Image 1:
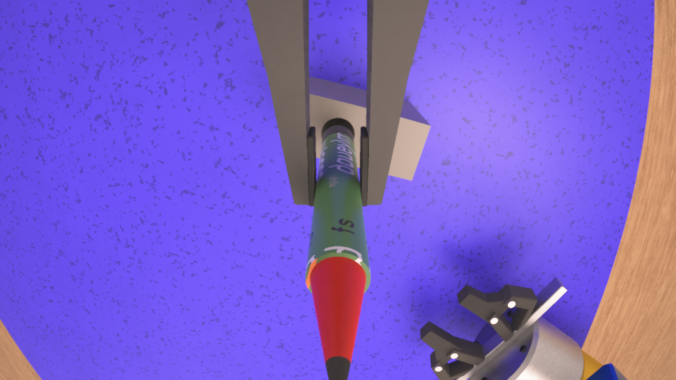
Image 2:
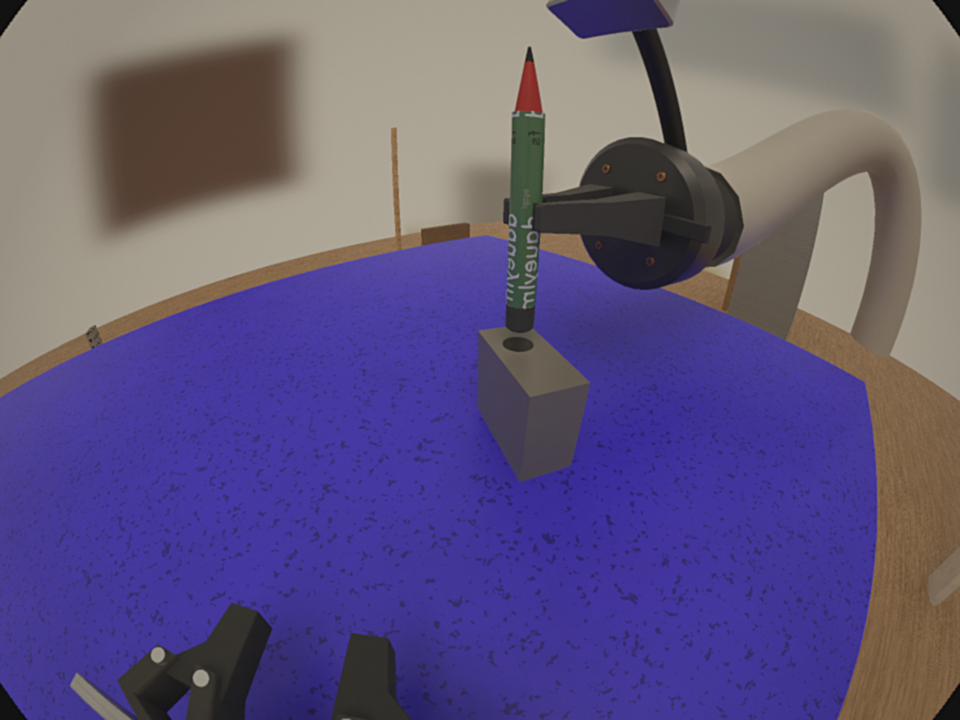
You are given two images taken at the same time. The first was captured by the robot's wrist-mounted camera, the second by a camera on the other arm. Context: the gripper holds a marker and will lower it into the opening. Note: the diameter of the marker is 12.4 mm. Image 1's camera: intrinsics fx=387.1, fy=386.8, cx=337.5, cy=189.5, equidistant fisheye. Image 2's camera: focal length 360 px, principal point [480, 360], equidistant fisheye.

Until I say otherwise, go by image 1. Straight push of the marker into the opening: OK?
Yes. It's lined up and straight, so push it straight in.
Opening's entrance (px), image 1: [337, 134]
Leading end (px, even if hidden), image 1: [338, 139]
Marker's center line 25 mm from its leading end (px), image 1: [338, 161]
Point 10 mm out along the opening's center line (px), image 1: [338, 141]
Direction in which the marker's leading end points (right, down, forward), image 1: [0.00, -0.42, 0.91]
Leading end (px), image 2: [519, 327]
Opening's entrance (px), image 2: [518, 344]
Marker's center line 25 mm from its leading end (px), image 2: [522, 272]
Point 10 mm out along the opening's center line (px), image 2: [519, 323]
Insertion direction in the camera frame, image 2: [-0.01, 0.86, 0.52]
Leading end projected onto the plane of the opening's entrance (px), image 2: [518, 344]
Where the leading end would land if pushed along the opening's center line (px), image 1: [337, 133]
